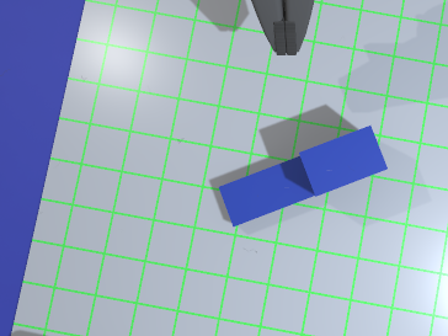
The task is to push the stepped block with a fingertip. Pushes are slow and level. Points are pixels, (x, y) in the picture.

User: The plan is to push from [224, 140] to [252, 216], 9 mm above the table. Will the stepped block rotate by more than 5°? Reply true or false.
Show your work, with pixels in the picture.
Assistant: In the picture, it goes mostly down.
The center of mass is at [320, 170].
The push's line passes left of the center of mass.
Pushing down, left of the center of mass, turns it counterclockwise.
Answer: true
